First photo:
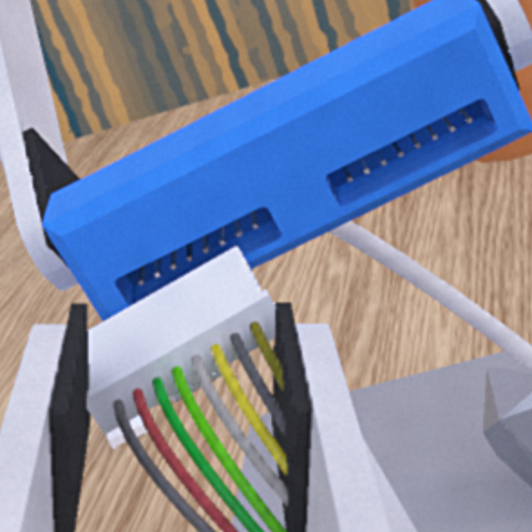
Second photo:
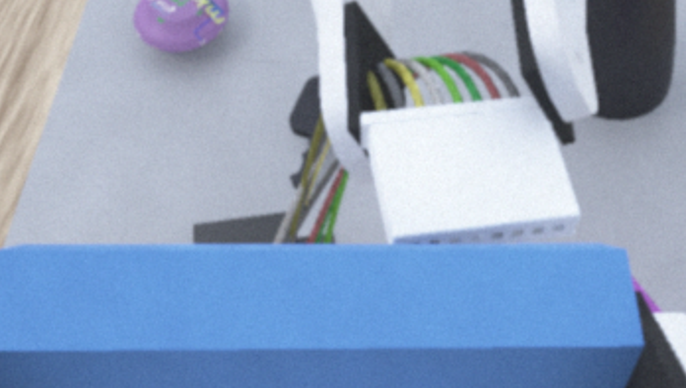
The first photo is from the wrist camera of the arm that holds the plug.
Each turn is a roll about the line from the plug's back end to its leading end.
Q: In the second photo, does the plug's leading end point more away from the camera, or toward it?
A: Toward
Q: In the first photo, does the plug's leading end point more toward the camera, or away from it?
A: Away
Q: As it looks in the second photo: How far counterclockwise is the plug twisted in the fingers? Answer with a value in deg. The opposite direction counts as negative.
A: -29
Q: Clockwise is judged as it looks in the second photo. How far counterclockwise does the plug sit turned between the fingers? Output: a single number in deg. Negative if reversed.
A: -29
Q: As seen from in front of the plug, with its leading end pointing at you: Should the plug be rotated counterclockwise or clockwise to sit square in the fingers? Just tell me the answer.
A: Counterclockwise
